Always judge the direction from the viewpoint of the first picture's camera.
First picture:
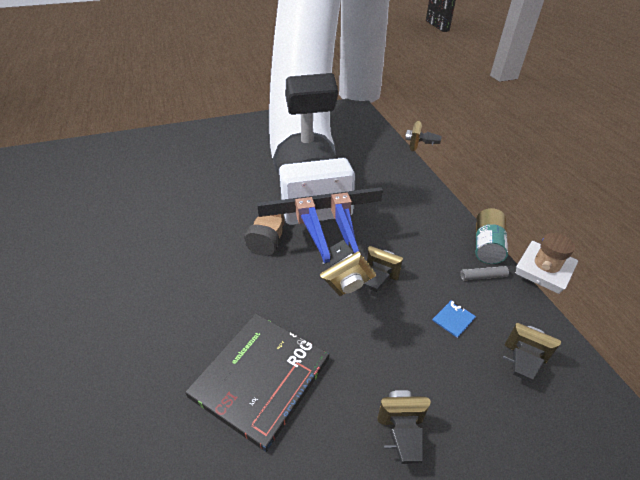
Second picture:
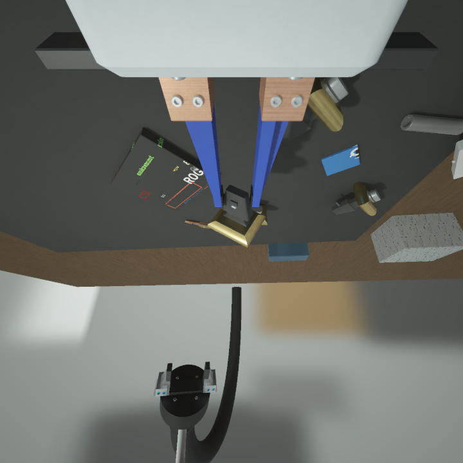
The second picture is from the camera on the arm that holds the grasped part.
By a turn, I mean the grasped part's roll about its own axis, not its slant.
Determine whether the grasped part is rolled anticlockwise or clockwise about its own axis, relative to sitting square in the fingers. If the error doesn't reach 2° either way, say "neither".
Anticlockwise
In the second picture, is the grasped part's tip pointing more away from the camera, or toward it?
Away
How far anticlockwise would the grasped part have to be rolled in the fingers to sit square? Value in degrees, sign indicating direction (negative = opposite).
-30
